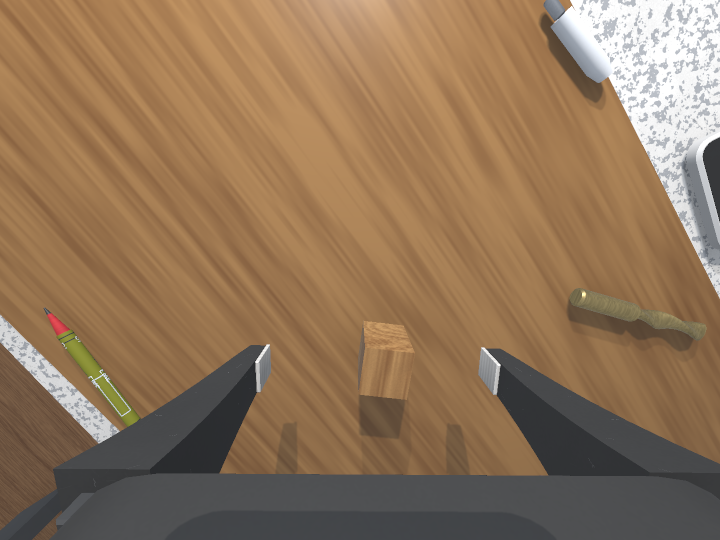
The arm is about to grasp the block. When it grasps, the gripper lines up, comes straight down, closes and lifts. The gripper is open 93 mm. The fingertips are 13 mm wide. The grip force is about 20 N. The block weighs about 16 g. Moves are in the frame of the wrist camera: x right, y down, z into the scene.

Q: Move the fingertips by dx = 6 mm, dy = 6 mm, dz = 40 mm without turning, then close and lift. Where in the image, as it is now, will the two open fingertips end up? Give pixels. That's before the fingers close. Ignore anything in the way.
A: [302, 348] and [462, 350]

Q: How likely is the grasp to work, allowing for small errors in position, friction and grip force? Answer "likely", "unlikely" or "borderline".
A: likely
